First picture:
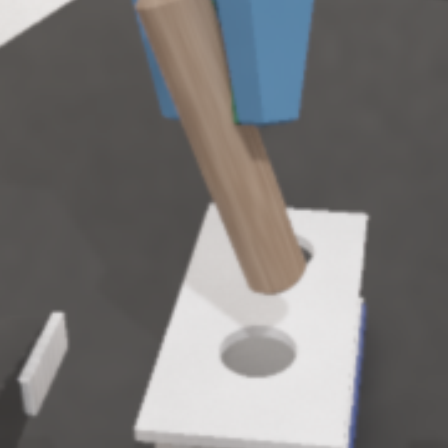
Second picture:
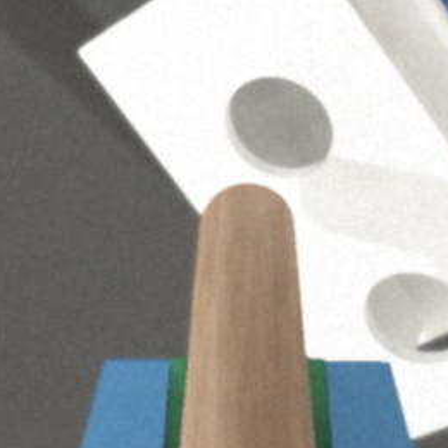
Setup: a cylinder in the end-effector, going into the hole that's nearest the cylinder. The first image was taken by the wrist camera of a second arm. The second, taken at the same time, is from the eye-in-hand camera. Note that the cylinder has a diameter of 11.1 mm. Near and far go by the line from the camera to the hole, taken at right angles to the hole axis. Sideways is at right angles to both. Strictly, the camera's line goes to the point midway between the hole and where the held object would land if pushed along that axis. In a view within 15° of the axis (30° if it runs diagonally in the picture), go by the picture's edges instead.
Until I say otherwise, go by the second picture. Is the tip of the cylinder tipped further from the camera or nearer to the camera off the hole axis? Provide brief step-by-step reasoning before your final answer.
Tip at (247, 220)
30 mm back along its center line: (247, 358)
If it were straight, that would be at (150, 382)
The difference has a component of 59.7 px nearer to the camera
At about 7.84 px/mm, that's 59.7 / 7.84 = 7.6 mm
Its rear end leans asin(7.6 / 30) = 15° that way, so its tip points further from the camera
Answer: Further

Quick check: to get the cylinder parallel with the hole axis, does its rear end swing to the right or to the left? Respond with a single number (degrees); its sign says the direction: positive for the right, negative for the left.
-13

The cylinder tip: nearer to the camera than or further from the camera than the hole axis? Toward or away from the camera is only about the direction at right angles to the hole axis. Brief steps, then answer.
The second picture: tip at (247, 220), hole at (277, 128)
The first picture: tip at (279, 282), hole at (258, 350)
Let g be the gap along the axis, d the offset away from the second picture's camera, and s the offset to the right in the second picture
s ≈ 2.8 mm
In the second picture it looks 11.0 mm out along the axis: 0.54 g + 0.84 d - 0.01 s = 11.0
In the first picture it looks 12.0 mm out along the axis: 0.75 g + 0.18 d + 0.64 s = 12.0
Solving: g = 12.4 mm, d = 5.2 mm
Answer: Further

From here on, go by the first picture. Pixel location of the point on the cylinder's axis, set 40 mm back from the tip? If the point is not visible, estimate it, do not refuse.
(199, 71)

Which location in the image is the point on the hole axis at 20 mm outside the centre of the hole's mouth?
(255, 262)

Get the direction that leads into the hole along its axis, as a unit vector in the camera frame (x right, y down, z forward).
[-0.02, 0.77, 0.63]

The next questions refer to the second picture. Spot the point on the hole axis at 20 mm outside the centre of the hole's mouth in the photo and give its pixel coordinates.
(225, 210)

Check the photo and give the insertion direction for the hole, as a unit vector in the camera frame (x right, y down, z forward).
[0.32, -0.39, 0.86]

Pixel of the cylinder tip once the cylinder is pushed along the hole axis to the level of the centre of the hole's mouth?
(278, 169)

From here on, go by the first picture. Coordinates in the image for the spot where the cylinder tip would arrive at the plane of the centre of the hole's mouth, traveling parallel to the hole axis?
(280, 335)
